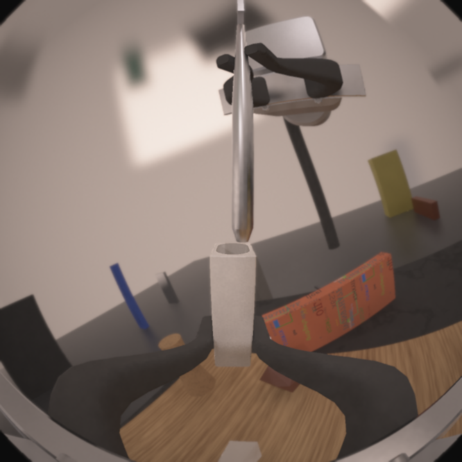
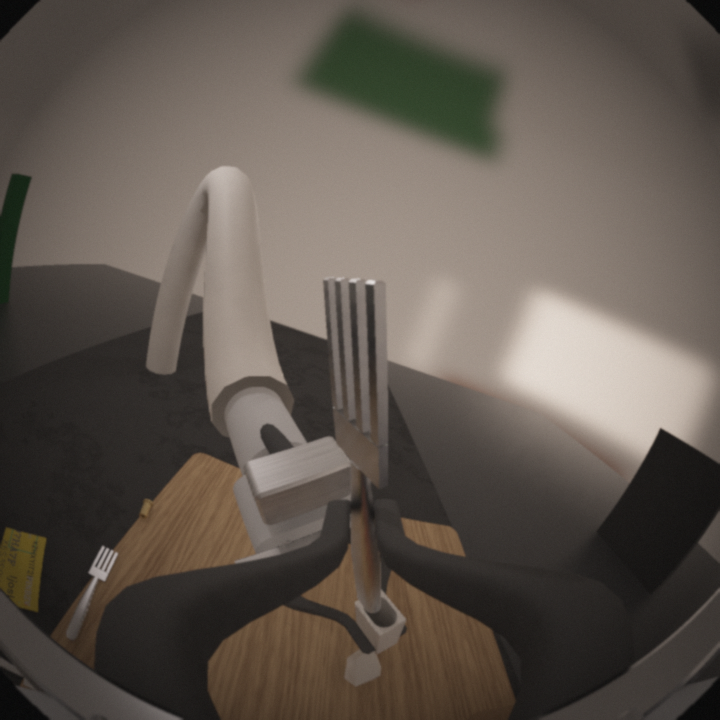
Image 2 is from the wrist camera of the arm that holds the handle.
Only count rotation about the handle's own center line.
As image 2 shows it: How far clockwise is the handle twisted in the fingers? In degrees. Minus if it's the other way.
-30
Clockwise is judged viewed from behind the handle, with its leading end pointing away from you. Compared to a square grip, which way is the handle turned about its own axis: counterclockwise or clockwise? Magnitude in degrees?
counterclockwise, 30°
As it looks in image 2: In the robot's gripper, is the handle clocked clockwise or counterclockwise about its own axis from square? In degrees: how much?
counterclockwise, 30°
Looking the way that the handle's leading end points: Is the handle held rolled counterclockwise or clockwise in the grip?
counterclockwise
